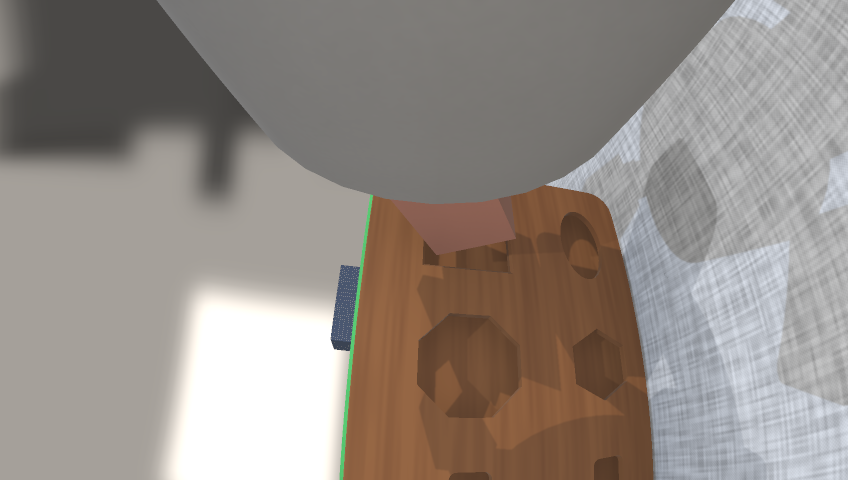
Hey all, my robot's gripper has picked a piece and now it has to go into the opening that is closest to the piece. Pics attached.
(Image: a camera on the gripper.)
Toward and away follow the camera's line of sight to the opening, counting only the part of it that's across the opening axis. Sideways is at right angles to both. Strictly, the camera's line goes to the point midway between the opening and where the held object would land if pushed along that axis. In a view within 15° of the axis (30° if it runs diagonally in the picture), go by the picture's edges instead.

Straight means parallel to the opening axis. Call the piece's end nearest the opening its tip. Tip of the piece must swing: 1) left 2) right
1
